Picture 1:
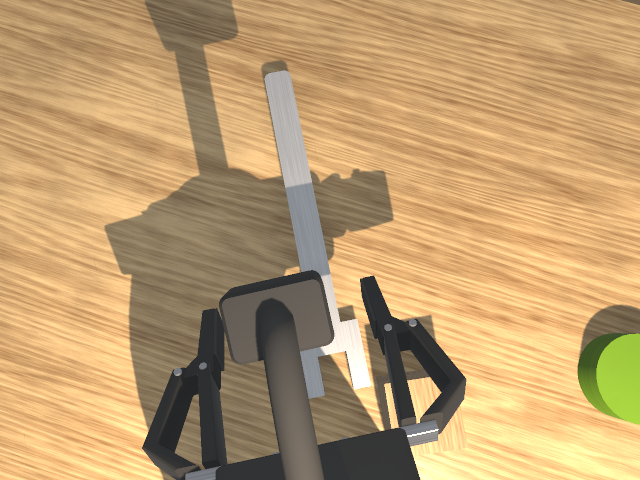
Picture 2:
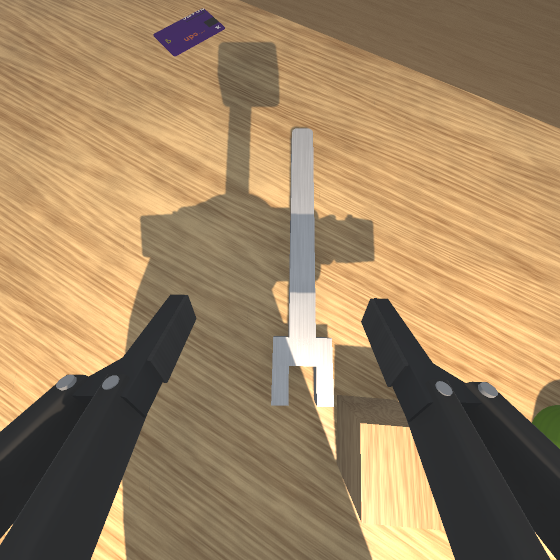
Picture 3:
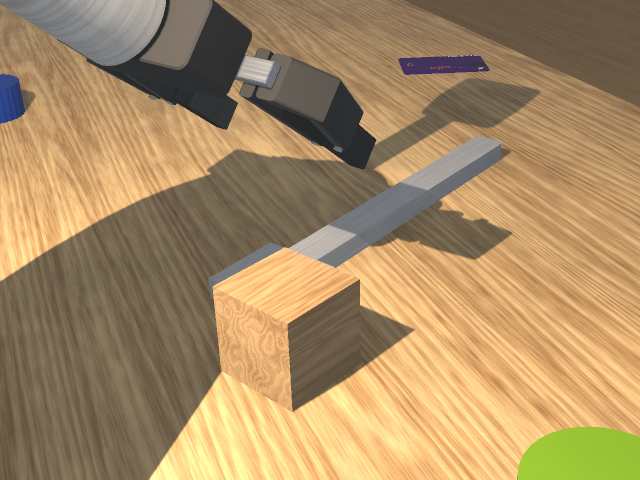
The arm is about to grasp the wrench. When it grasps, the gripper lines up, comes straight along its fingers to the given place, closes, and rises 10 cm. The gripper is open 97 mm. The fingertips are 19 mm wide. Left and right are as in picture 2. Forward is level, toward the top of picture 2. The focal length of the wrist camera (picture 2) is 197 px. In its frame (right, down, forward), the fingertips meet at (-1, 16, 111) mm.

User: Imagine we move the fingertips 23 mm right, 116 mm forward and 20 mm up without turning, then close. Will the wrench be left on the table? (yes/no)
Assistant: yes

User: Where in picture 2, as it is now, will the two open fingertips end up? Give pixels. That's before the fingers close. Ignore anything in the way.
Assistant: (236, 107) and (400, 110)

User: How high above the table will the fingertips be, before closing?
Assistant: 102 mm
